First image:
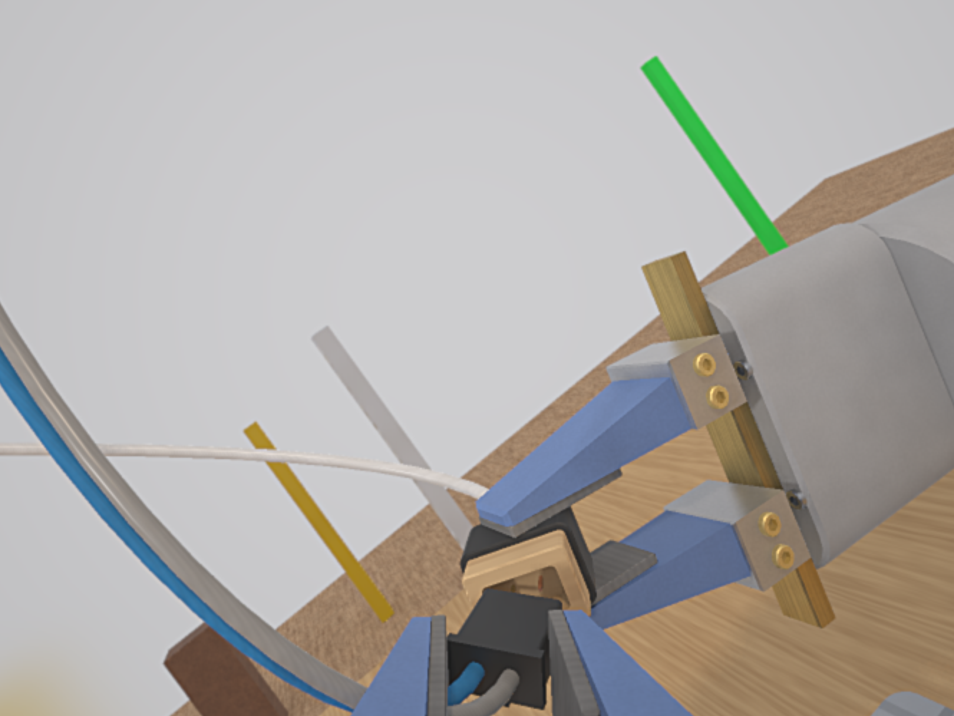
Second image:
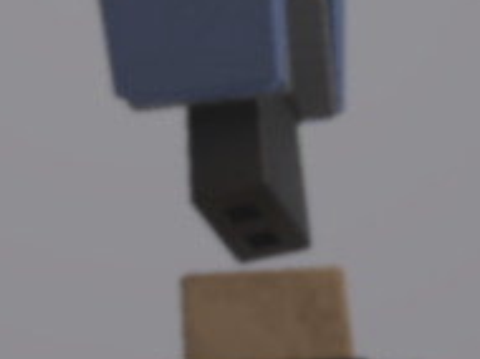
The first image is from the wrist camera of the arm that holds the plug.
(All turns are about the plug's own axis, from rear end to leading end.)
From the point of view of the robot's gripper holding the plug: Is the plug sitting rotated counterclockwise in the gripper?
yes
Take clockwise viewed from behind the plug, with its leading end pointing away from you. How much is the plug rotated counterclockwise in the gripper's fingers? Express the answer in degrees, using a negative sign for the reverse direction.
2
